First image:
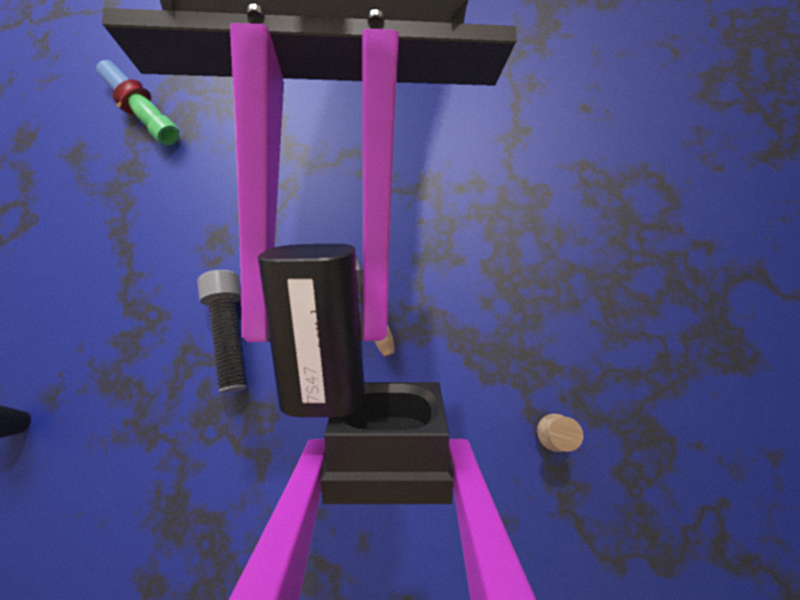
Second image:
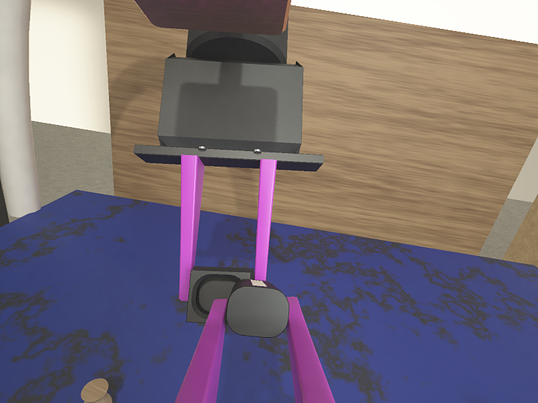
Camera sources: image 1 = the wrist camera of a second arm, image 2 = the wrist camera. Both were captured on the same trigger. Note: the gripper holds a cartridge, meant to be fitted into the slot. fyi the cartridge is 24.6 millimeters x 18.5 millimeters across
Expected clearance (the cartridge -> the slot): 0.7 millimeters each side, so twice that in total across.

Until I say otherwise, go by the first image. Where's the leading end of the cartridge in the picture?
[323, 399]
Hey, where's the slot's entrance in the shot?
[387, 404]
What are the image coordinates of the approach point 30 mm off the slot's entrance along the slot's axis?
[387, 311]
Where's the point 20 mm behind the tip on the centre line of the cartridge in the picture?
[316, 337]
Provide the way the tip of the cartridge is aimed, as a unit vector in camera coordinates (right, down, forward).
[0.04, 0.95, 0.32]
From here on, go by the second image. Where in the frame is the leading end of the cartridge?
[253, 297]
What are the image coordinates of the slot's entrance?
[219, 296]
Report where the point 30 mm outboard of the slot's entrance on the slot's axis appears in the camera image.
[211, 304]
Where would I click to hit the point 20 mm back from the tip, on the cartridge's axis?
[255, 302]
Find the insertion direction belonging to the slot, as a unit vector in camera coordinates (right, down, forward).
[-0.04, 0.21, 0.98]
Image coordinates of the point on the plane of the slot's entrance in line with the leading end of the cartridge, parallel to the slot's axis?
[253, 296]
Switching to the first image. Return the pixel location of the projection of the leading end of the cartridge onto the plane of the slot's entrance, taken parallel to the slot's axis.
[323, 406]
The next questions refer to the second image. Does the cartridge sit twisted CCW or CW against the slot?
It sits twisted 4° CW.
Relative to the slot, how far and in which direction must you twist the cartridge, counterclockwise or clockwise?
Twist it 4° counterclockwise.
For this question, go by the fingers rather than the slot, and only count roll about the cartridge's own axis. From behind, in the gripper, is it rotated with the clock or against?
with
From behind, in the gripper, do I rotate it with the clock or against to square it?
against
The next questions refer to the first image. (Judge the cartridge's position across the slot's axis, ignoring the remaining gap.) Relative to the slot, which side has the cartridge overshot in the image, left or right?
Left
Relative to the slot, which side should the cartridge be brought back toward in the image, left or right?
Right
